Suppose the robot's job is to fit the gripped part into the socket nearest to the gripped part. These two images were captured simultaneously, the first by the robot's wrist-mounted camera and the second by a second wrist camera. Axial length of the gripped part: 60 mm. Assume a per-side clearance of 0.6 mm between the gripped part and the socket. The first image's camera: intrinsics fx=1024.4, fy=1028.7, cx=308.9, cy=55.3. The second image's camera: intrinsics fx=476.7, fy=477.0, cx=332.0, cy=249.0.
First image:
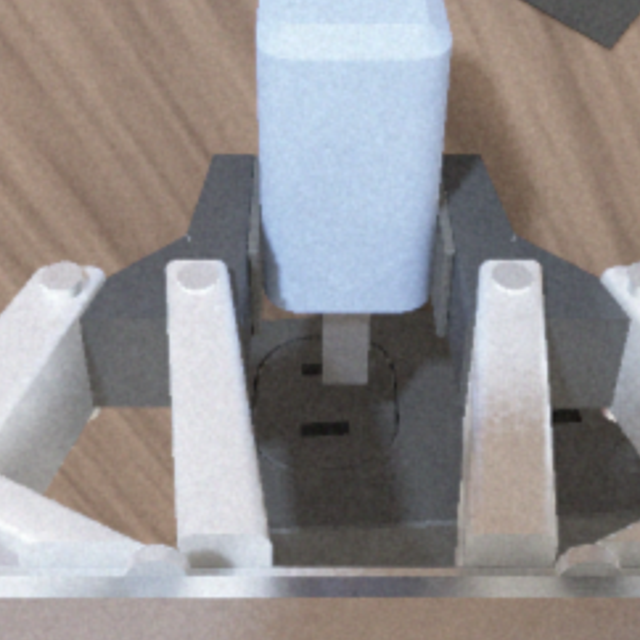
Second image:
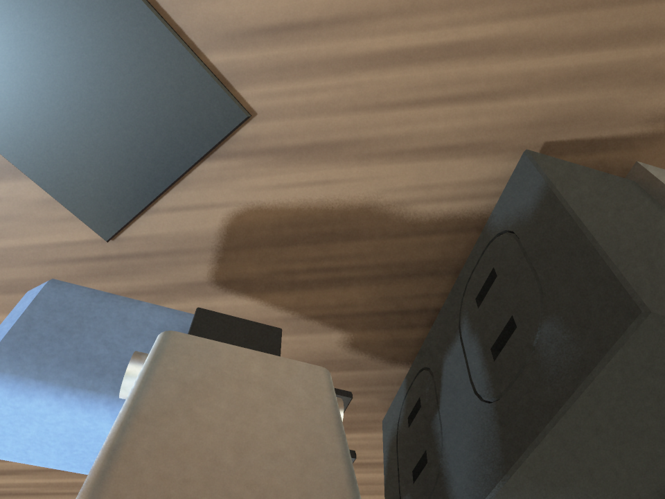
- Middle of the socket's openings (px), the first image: [324, 397]
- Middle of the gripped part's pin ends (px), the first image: [343, 347]
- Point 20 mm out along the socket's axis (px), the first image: [314, 300]
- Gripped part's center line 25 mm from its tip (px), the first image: [346, 216]
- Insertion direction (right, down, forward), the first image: [0.09, 0.89, 0.45]
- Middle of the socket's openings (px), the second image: [416, 438]
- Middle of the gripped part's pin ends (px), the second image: [348, 433]
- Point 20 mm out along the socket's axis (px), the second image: [322, 416]
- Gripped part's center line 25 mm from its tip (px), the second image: [217, 405]
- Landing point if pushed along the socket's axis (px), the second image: [426, 451]
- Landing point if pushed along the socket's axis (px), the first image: [350, 422]

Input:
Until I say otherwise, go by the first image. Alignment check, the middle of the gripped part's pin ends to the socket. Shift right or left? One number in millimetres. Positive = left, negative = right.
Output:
3.6

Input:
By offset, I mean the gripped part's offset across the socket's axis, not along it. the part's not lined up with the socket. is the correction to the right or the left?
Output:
to the left

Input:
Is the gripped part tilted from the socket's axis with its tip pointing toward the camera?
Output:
No

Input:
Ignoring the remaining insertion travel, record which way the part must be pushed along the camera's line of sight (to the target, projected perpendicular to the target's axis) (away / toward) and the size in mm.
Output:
Away, 5.7 mm

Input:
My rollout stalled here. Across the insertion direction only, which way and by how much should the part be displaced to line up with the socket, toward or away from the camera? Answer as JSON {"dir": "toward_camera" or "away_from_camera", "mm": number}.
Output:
{"dir": "away_from_camera", "mm": 5.7}

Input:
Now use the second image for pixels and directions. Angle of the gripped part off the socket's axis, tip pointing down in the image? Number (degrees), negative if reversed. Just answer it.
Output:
-1

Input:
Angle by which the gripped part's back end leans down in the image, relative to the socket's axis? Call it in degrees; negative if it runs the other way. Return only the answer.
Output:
1
